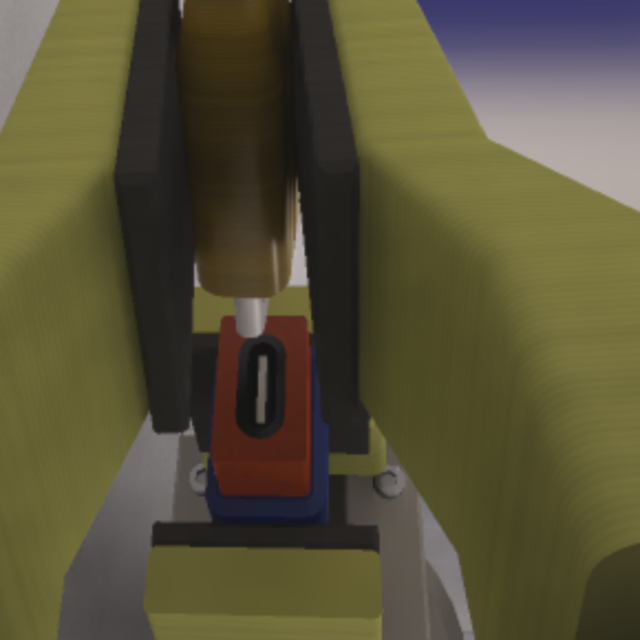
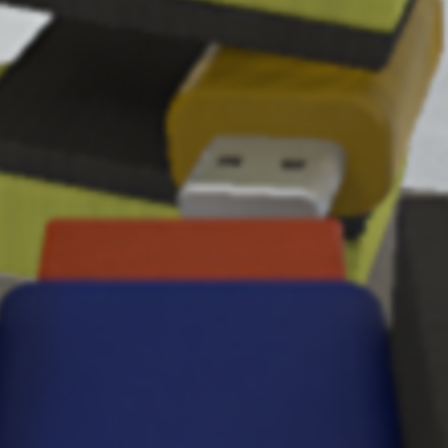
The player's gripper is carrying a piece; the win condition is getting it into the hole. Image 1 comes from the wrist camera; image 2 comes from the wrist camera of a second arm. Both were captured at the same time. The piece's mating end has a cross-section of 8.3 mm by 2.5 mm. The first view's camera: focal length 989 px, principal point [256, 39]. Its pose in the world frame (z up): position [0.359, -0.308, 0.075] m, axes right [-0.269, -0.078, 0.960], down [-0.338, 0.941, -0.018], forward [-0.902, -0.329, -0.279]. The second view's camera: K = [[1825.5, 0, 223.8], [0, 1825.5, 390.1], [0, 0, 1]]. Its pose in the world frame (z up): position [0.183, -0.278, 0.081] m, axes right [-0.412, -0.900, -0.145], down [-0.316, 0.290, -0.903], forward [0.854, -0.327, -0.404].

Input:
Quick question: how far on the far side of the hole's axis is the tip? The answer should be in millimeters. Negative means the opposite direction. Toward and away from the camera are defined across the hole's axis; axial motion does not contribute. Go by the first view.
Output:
2.8
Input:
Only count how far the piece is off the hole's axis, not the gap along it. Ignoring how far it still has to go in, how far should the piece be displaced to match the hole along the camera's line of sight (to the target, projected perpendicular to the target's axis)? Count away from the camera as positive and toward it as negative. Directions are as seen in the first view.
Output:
-2.8 mm
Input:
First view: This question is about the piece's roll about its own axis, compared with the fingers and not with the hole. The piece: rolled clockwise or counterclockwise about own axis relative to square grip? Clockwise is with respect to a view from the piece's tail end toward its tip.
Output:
Clockwise
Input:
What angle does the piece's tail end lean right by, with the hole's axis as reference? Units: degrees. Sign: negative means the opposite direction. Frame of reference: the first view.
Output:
3
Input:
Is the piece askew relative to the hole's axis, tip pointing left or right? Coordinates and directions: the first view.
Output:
Left
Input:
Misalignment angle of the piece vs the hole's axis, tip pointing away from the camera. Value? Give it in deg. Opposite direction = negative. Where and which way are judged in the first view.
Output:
-14
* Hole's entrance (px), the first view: [261, 384]
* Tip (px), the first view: [254, 304]
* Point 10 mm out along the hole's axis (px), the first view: [253, 331]
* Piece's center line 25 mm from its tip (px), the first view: [238, 70]
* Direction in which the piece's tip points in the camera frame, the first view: [0.05, 0.86, 0.51]
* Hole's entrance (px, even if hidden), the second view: [193, 295]
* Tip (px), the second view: [249, 209]
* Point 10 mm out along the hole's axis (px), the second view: [196, 206]
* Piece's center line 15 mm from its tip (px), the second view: [305, 100]
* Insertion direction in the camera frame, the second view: [0.00, 0.53, -0.85]
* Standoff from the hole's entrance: 9.6 mm
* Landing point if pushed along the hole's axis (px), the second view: [251, 295]
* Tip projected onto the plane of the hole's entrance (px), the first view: [262, 356]
